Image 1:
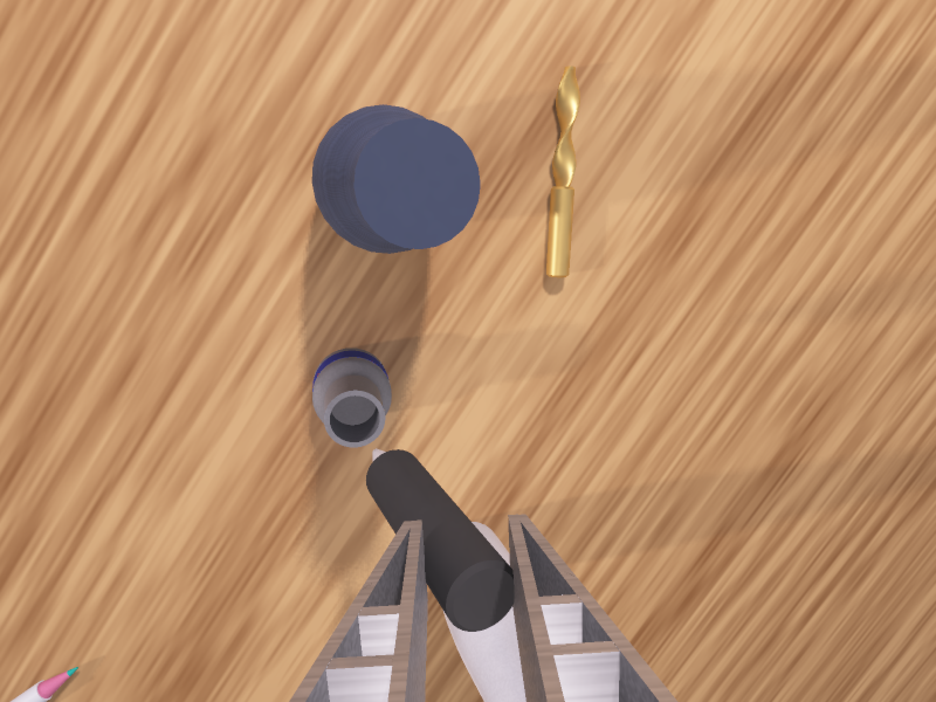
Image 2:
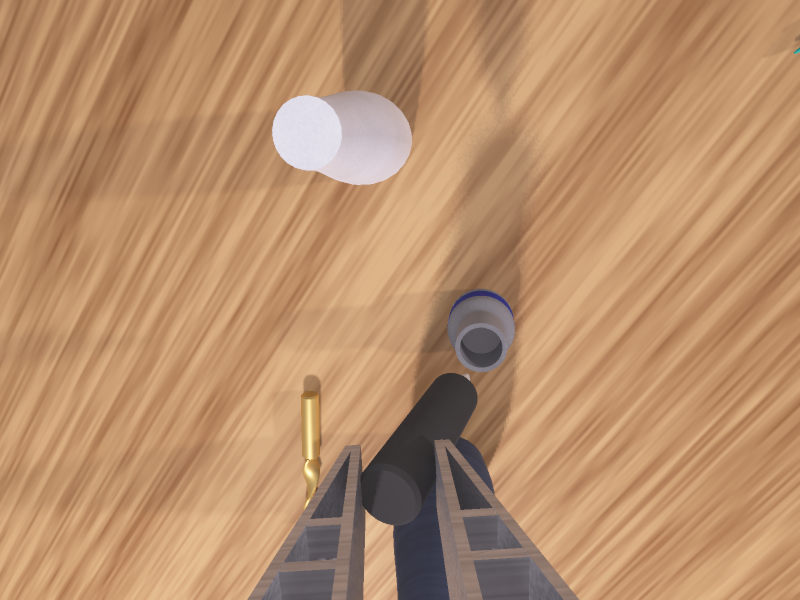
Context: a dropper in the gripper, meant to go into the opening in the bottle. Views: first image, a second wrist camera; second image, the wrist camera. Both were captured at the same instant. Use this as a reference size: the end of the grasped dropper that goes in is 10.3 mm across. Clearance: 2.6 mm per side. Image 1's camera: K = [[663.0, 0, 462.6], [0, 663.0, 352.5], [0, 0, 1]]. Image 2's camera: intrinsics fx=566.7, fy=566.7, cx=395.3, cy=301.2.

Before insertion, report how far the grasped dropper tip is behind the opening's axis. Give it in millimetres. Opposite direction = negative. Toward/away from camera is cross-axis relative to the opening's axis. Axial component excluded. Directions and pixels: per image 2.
0.2
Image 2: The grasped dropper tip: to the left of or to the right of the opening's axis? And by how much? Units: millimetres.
Left, 4.7 mm
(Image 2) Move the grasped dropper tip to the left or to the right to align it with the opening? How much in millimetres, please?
Right, 4.7 mm
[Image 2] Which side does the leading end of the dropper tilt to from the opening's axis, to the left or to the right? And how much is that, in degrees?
Right, 12.1°
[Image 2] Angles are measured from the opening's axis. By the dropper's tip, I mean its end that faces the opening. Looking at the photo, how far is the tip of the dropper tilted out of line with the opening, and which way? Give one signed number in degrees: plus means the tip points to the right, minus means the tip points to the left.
12.1°
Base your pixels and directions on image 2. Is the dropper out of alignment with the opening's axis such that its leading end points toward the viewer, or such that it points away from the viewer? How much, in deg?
Away, 0.3°
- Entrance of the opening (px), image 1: (354, 419)
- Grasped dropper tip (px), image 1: (375, 452)
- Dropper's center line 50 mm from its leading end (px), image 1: (442, 542)
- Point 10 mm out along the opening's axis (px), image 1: (356, 431)
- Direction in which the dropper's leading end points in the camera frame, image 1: [-0.39, -0.24, 0.89]
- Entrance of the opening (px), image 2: (481, 347)
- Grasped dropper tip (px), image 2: (466, 376)
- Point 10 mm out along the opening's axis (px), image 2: (481, 357)
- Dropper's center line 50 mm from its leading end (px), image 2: (418, 450)
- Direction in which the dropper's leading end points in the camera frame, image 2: [0.35, -0.24, 0.91]
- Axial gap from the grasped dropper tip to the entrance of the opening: 27.5 mm
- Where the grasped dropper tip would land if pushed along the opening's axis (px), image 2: (468, 347)
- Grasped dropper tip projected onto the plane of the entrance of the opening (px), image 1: (370, 417)
